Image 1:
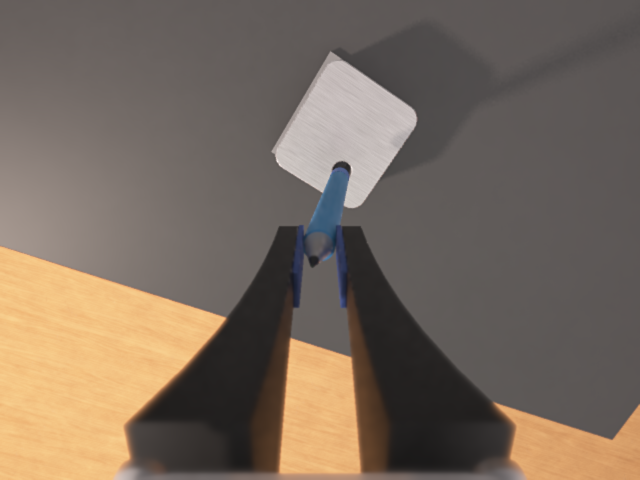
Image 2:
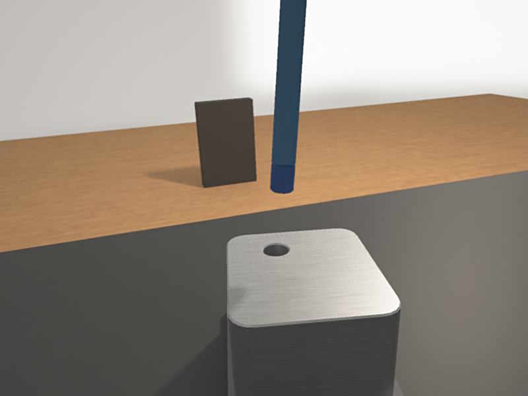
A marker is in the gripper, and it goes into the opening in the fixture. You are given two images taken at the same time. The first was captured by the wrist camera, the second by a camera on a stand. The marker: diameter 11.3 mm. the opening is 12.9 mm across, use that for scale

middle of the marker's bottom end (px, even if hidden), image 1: [339, 176]
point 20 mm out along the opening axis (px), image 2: [274, 212]
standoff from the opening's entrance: 31.1 mm
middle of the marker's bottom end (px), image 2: [281, 190]
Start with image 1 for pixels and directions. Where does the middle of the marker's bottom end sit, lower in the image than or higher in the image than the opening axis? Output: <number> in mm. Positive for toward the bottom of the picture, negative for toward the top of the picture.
-2.4
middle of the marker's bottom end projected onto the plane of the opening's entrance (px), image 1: [337, 167]
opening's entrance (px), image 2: [275, 249]
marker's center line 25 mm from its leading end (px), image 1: [337, 185]
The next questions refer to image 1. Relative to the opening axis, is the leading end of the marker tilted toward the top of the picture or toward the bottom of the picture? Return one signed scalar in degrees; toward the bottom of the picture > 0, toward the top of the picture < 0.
0
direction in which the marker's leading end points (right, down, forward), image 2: [-0.04, 0.95, 0.30]
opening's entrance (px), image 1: [342, 171]
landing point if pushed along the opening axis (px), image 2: [283, 249]
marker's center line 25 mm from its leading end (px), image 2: [285, 138]
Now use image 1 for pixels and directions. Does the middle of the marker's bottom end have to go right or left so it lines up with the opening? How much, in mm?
right, 2.8 mm
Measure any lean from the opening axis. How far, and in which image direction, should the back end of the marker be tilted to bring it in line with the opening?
6° to the right
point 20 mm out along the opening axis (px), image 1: [343, 177]
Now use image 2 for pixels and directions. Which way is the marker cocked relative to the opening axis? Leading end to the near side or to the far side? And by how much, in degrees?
near side, 3 deg
